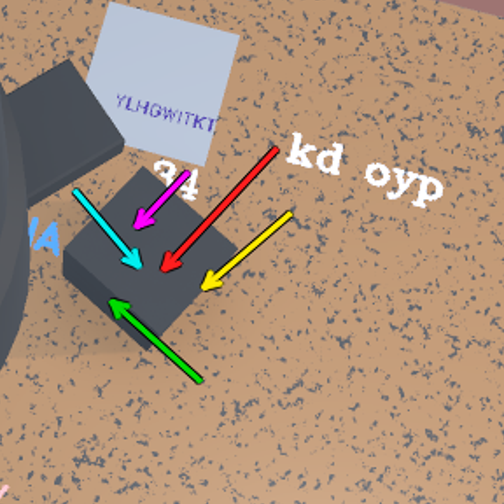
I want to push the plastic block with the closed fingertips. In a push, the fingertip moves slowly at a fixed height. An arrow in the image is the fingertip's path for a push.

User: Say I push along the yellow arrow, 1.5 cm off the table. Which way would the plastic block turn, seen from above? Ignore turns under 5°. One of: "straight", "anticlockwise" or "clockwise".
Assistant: clockwise
